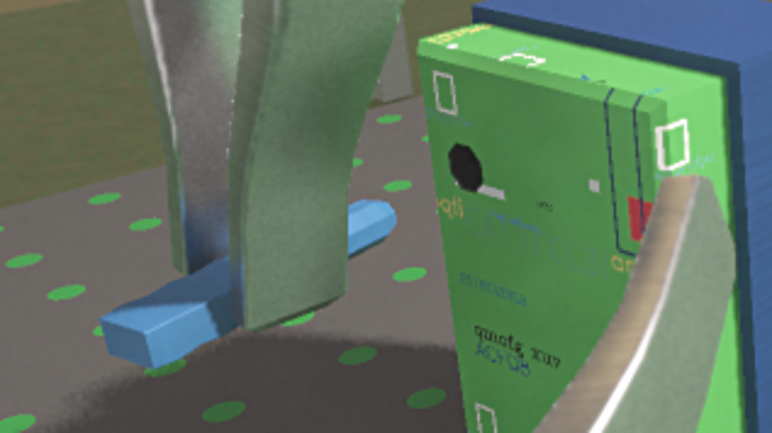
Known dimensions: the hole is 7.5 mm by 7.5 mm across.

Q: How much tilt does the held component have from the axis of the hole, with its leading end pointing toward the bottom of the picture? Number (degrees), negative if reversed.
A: -5
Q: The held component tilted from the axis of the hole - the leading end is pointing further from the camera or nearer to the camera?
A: Further
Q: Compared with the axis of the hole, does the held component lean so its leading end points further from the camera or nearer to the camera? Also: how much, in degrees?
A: Further, 5°
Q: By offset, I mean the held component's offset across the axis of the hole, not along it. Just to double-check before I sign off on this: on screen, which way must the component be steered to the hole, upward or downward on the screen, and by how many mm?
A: Upward, 2 mm
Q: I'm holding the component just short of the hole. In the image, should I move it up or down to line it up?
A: up
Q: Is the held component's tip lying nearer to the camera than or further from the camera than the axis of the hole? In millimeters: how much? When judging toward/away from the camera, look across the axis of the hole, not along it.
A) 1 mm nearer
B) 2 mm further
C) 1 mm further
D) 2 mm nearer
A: A
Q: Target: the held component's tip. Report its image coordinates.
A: [385, 214]
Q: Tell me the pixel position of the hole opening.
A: [465, 168]
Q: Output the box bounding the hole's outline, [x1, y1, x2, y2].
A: [449, 144, 481, 190]
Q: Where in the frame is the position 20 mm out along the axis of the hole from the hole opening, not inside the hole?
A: [349, 211]
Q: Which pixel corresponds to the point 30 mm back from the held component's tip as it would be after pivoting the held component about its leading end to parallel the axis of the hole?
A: [177, 295]
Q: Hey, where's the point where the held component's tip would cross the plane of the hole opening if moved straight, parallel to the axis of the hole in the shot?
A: [474, 180]
